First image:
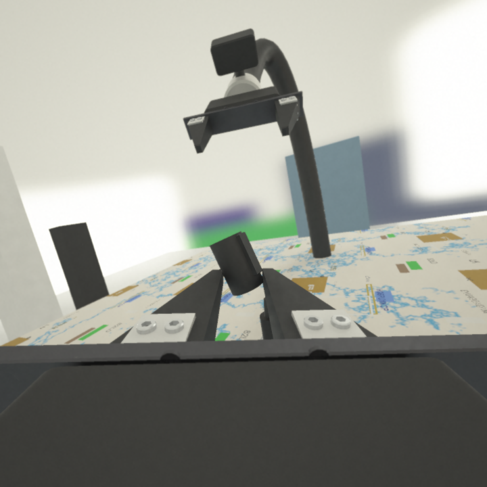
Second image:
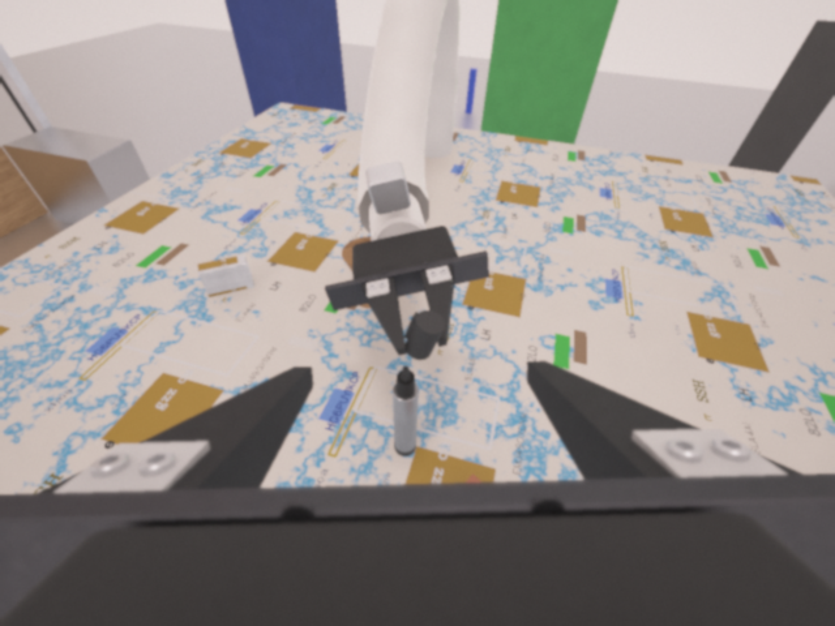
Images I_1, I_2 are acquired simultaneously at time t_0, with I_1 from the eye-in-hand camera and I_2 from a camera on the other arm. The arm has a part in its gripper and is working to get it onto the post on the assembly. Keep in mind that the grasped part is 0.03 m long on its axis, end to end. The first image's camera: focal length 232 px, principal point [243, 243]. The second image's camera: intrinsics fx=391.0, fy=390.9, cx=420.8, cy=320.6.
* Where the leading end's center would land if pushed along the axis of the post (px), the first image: [252, 306]
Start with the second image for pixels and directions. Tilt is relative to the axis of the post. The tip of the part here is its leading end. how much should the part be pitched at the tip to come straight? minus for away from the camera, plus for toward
+4°
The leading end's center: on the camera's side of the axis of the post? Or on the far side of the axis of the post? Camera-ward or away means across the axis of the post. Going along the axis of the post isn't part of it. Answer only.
Far side
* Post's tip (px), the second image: [405, 368]
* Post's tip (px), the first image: [267, 298]
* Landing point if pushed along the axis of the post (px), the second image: [417, 358]
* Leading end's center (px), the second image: [418, 348]
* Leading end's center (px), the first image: [248, 287]
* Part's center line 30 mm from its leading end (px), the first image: [225, 238]
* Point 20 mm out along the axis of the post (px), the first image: [260, 266]
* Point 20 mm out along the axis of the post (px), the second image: [406, 349]
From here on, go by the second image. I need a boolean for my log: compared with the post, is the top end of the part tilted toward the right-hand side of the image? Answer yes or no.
yes
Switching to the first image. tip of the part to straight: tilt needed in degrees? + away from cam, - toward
+6°
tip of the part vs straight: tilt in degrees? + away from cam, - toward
-6°
